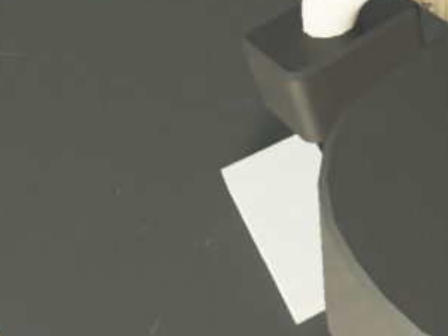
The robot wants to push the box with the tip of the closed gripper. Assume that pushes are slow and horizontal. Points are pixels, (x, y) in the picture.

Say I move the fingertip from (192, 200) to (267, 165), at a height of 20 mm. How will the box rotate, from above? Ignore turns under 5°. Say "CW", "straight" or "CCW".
CW
